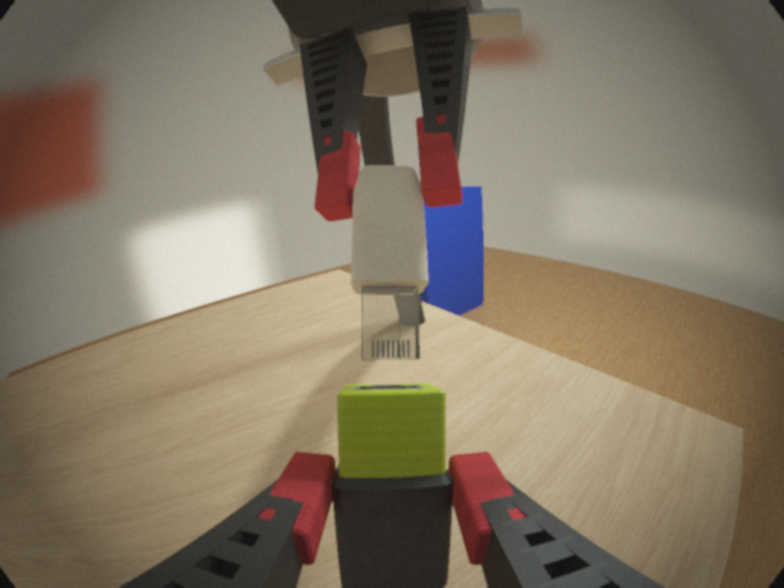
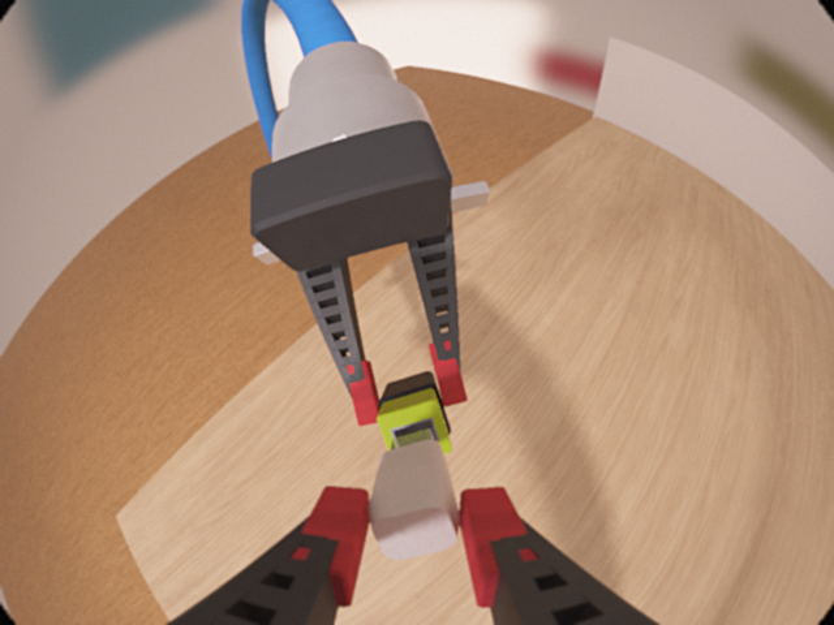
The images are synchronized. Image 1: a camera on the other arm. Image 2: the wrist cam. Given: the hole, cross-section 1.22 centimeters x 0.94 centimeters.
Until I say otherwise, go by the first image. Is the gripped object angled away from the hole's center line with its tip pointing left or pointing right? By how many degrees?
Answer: Right, 0.1°
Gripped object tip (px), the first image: (389, 360)
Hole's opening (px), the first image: (389, 387)
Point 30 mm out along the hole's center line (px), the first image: (387, 248)
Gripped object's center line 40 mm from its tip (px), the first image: (387, 189)
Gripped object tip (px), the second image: (414, 443)
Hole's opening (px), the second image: (415, 435)
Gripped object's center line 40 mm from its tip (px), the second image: (414, 524)
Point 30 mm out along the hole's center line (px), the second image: (415, 482)
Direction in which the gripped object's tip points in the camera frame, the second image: [-0.01, 0.01, 1.00]
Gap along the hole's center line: 5.7 mm
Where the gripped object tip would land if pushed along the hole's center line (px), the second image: (414, 436)
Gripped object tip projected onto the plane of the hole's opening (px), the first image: (390, 387)
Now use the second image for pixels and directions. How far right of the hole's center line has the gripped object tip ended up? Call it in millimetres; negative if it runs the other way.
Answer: -0.2
